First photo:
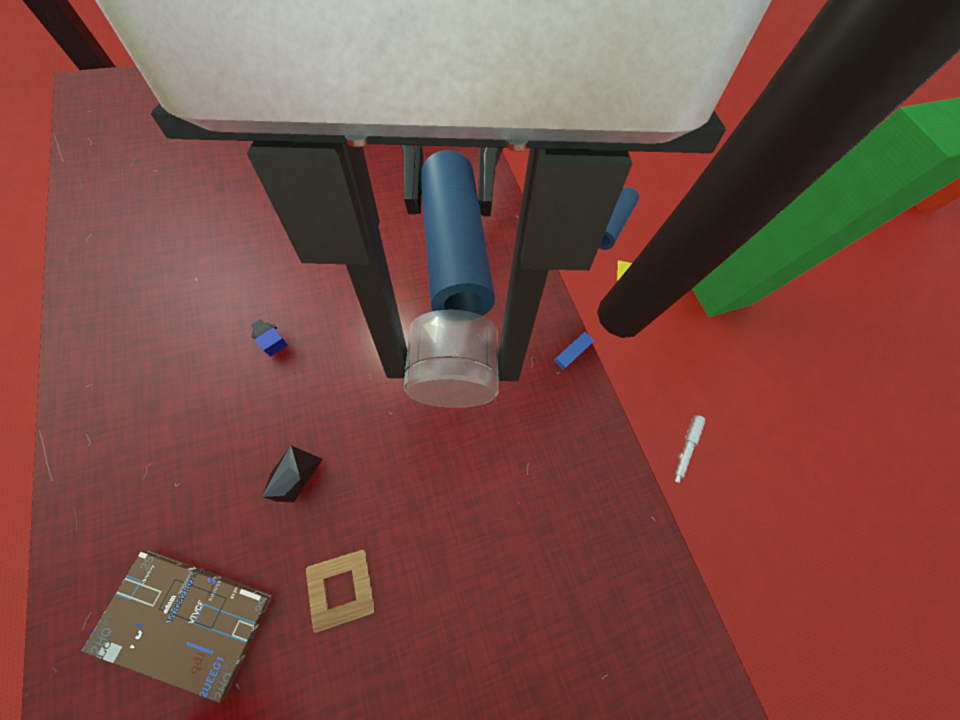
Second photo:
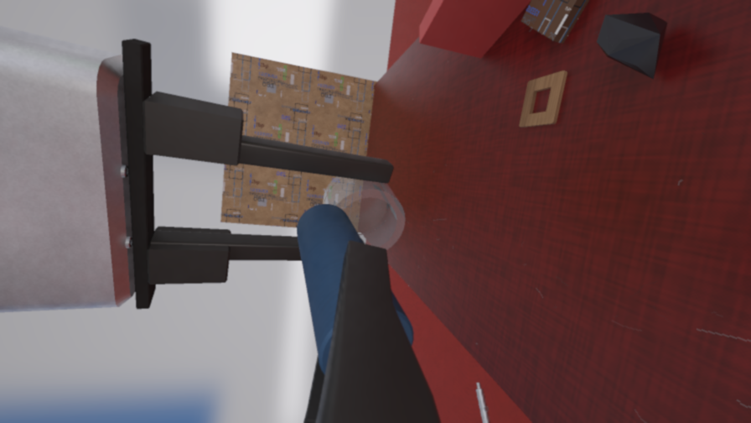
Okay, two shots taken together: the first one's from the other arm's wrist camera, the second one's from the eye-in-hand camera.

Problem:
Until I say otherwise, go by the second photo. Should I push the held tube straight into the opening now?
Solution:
Not yet. Swing the held tube's back end 6° left and 6° farther from the camera, pivoting on its tip. Shift the held tube 23.9 mm right and 6.8 mm farther from the camera. Then slide it straight in.
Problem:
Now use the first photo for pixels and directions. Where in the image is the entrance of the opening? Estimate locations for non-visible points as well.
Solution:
(453, 333)
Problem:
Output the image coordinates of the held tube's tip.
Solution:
(463, 303)
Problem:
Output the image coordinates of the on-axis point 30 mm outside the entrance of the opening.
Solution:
(456, 284)
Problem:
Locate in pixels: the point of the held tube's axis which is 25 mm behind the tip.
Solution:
(457, 261)
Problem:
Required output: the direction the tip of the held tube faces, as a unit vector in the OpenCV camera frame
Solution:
[0.11, 0.90, -0.43]
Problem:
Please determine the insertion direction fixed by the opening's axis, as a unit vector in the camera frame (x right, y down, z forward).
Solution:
[-0.02, 0.92, -0.39]
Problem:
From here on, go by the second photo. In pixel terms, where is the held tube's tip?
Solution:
(324, 229)
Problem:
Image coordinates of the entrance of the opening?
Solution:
(367, 225)
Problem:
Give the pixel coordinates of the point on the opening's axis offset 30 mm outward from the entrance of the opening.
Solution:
(379, 256)
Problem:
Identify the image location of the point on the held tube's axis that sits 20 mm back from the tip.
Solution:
(330, 245)
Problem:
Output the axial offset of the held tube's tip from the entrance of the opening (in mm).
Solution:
2.2
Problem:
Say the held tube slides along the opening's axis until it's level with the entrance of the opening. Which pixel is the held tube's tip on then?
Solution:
(323, 227)
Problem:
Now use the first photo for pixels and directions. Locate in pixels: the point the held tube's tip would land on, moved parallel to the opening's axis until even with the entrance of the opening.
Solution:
(463, 308)
